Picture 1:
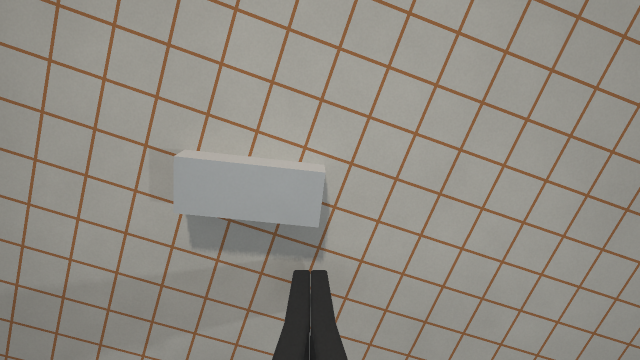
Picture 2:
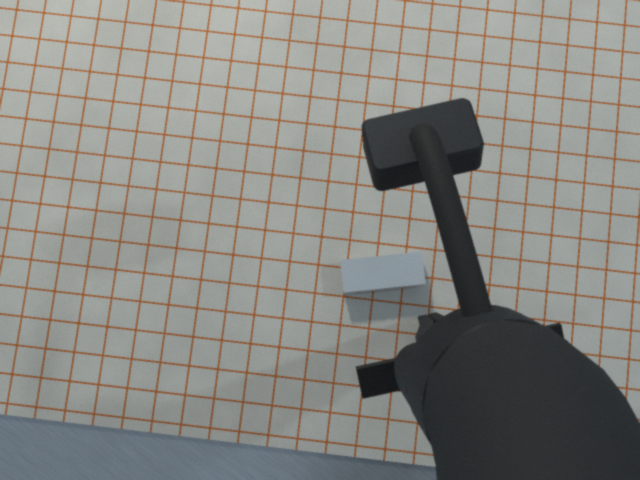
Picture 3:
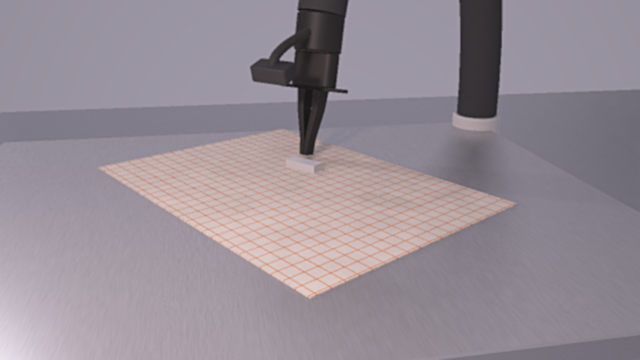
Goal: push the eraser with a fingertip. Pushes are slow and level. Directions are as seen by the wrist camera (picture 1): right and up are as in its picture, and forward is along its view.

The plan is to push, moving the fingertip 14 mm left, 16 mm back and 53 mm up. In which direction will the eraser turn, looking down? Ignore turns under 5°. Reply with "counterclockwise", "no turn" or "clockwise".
counterclockwise

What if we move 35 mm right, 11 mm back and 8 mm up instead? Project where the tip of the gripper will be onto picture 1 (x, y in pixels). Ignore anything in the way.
(402, 279)

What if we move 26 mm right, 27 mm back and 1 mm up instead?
(386, 314)
